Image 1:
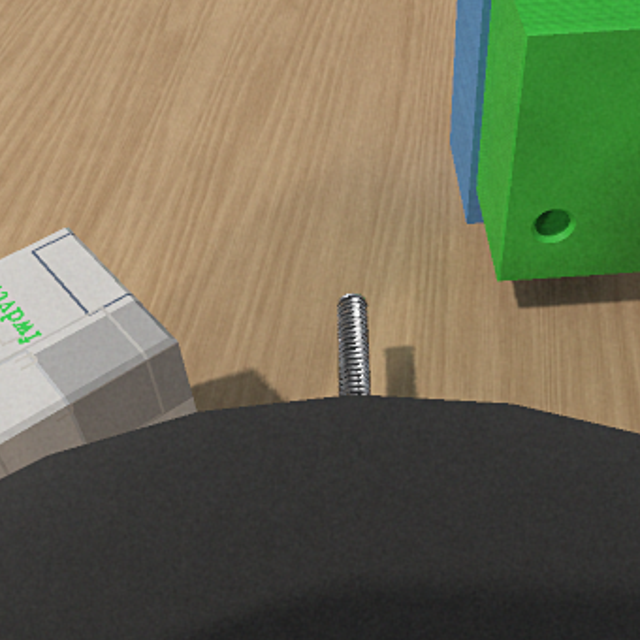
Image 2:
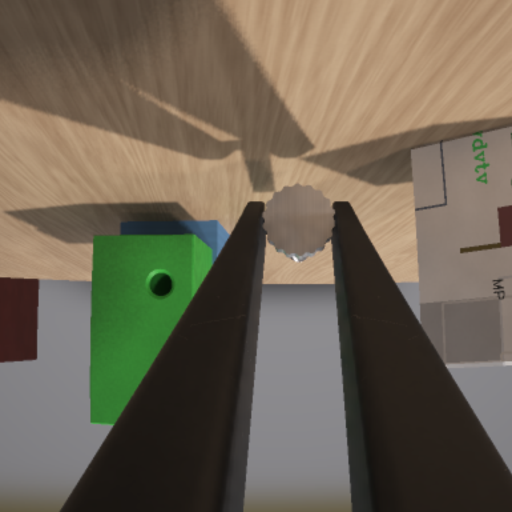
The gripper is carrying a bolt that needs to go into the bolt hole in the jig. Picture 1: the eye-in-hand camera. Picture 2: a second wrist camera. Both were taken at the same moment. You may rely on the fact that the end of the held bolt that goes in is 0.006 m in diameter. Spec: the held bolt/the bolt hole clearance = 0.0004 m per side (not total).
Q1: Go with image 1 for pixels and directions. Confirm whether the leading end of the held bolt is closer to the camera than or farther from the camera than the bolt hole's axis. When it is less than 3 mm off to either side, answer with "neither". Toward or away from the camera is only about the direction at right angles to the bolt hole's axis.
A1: neither

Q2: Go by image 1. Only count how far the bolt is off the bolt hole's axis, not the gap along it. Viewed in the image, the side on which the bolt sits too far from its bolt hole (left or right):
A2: Left

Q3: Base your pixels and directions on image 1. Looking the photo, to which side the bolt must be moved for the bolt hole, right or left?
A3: Right

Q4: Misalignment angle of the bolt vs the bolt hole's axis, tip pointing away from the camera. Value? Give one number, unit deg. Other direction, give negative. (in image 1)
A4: 1

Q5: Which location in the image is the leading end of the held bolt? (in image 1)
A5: (352, 302)

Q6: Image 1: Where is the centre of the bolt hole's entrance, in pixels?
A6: (553, 226)

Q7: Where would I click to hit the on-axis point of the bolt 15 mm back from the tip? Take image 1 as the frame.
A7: (353, 361)

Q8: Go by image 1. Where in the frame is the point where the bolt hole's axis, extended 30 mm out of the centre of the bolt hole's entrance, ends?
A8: (587, 339)

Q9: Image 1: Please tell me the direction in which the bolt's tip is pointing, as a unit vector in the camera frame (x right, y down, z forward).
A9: [-0.02, -0.75, 0.66]

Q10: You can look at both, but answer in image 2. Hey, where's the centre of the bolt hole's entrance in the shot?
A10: (160, 284)

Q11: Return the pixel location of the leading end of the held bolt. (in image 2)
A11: (298, 251)

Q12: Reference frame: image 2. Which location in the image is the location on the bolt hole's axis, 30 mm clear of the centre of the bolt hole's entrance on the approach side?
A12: (128, 272)

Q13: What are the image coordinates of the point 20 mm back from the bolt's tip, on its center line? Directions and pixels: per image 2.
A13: (298, 239)

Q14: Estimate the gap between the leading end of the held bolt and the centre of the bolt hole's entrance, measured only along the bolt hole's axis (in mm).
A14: 10.1

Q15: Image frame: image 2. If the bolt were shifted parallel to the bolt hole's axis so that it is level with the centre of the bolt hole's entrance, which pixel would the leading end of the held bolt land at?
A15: (300, 256)

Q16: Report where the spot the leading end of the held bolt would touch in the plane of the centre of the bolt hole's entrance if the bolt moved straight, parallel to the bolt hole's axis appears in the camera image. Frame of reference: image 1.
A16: (349, 267)

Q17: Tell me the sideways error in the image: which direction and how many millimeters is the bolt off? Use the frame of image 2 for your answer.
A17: Right, 40.1 mm

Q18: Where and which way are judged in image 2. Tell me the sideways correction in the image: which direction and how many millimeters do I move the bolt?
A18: Left, 40.1 mm
